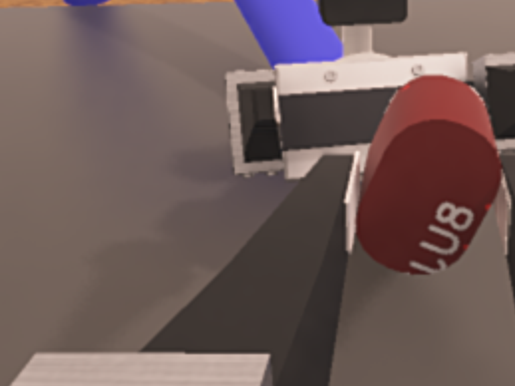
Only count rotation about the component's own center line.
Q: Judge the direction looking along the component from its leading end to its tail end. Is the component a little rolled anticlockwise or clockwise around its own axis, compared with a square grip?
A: anticlockwise
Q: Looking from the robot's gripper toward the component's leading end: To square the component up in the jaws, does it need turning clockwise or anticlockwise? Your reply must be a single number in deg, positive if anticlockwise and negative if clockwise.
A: 24
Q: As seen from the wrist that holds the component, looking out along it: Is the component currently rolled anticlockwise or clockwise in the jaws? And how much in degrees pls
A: 24° clockwise
